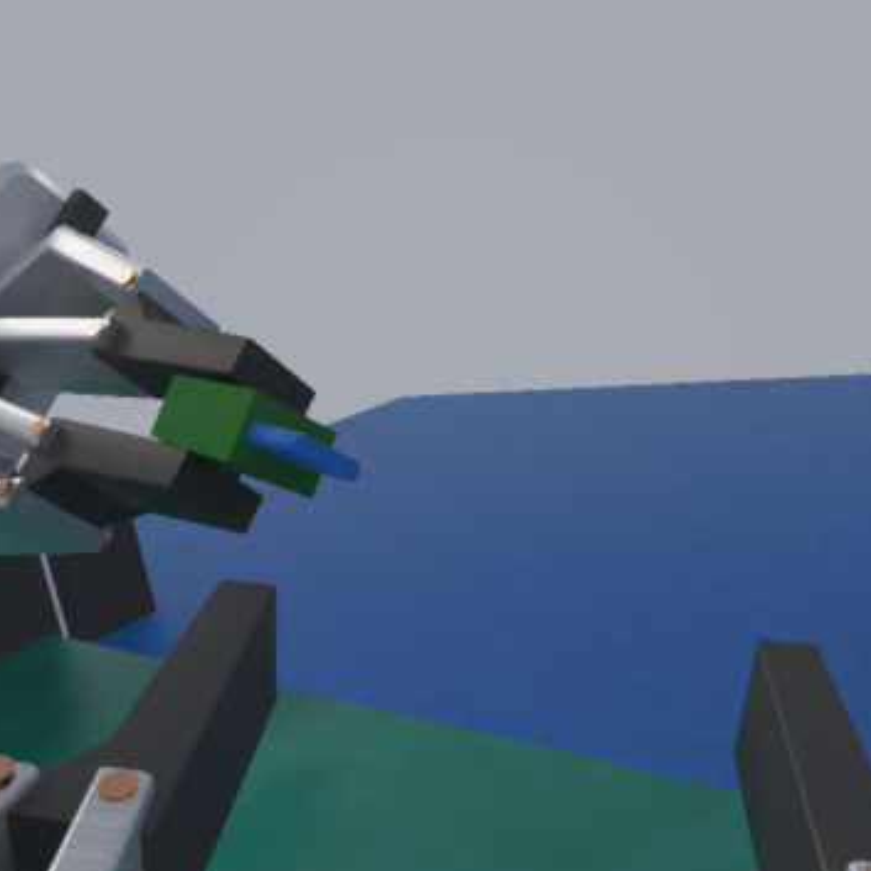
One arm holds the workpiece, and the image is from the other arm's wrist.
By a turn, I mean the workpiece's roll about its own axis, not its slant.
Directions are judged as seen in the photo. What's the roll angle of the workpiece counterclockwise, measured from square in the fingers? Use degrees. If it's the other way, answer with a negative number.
9
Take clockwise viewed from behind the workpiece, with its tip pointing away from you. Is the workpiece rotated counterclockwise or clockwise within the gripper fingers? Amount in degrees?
9 degrees clockwise
